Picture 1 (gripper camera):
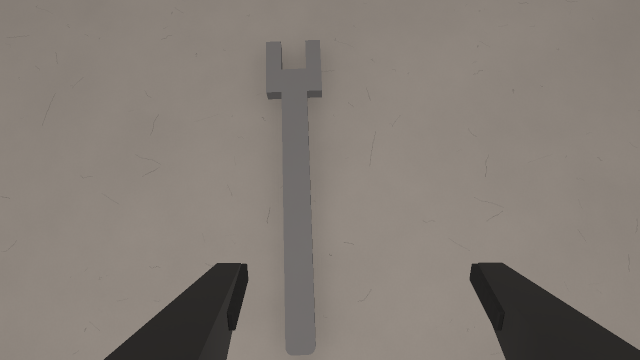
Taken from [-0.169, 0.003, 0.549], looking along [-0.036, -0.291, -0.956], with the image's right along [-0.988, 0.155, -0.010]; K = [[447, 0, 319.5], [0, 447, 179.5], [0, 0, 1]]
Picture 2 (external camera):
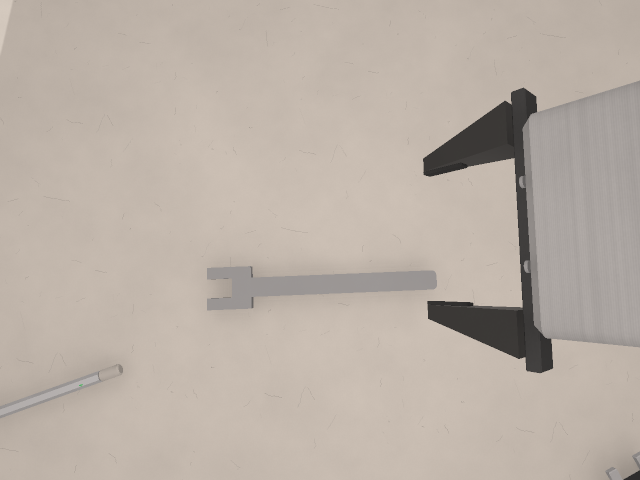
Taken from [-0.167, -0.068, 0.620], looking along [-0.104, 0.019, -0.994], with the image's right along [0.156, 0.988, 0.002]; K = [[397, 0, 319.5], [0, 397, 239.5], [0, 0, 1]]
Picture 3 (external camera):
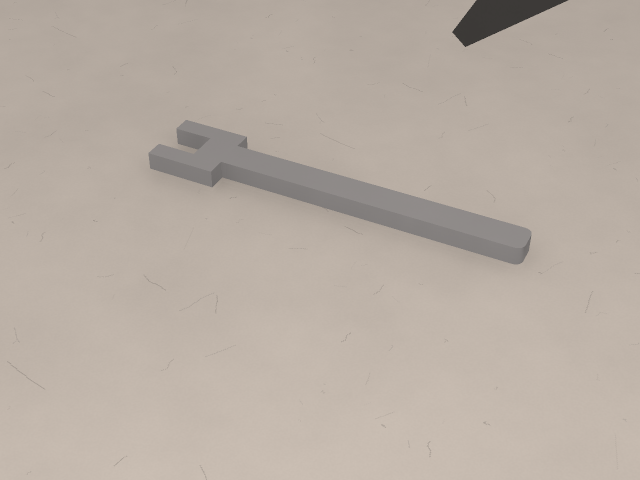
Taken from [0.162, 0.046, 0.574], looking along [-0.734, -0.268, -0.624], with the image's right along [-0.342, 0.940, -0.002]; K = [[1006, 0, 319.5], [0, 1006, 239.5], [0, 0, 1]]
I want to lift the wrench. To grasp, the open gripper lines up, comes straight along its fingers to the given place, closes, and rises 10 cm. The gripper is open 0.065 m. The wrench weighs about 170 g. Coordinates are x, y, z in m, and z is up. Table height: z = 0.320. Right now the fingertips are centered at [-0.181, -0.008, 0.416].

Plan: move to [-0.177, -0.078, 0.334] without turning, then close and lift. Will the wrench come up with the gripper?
No.

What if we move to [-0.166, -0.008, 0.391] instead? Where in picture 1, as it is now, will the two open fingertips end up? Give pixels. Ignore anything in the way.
[216, 285] and [404, 285]

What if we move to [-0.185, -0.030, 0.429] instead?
[246, 189] and [478, 188]
